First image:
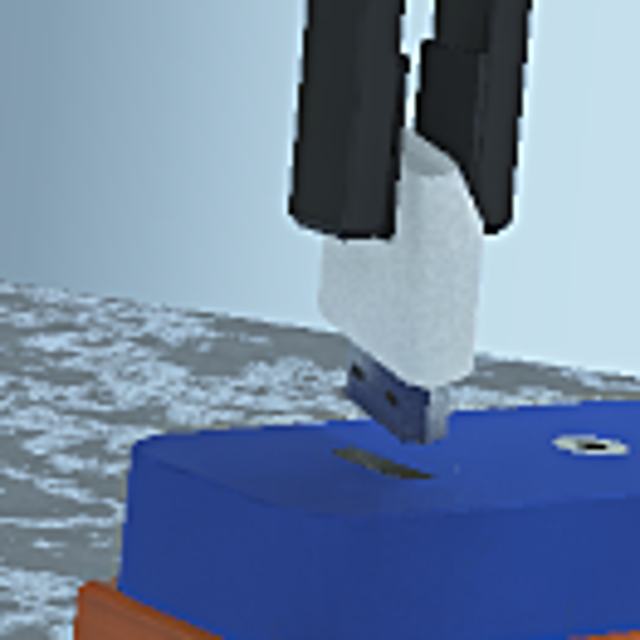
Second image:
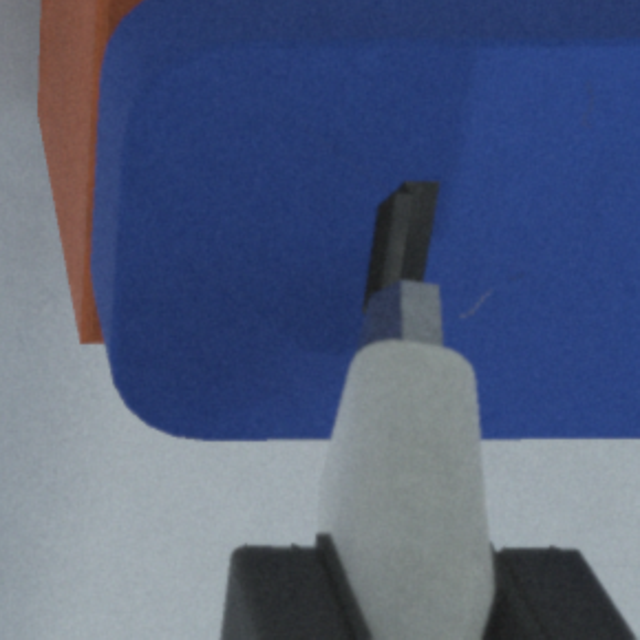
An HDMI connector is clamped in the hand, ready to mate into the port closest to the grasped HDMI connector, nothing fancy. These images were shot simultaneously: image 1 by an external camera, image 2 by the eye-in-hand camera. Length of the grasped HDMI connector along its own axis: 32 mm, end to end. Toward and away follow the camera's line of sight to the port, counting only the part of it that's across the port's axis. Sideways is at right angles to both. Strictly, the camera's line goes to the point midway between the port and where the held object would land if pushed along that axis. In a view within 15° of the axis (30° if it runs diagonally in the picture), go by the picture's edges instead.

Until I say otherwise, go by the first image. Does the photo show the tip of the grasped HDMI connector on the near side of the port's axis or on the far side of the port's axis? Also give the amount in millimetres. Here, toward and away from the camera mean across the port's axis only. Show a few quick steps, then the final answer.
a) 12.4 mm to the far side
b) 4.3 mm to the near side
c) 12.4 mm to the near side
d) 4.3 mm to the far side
The first image: tip at (389, 414), port at (379, 464)
The second image: tip at (389, 341), port at (398, 259)
Let g be the gap along the axis, d the offset away from the first image's camera, and s the offset to the right in the first image
s ≈ 0.5 mm
In the first image it looks 5.3 mm out along the axis: 0.98 g + 0.22 d = 5.3
In the second image it looks -4.0 mm across the axis (right is positive): 0.96 d + 0.26 s = -4.0
Solving: g = 6.4 mm, d = -4.3 mm
=> b
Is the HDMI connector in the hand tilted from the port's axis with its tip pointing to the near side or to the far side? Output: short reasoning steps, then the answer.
If it were straight, the HDMI connector would be seen about 78° from end-on
It's seen about 58° from end-on
Its tail end leans 78 - 58 = 20° to the near side, so its tip points to the far side
=> Far side
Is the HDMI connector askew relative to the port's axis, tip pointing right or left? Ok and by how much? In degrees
Right, 1°
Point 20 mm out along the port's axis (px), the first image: (397, 279)
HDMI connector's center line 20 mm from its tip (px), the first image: (401, 250)
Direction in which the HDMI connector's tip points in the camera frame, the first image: [-0.08, 0.89, 0.46]
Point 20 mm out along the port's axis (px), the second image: (494, 408)
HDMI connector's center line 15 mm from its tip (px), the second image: (393, 500)
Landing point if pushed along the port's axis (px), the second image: (364, 297)
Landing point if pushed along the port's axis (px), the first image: (383, 473)
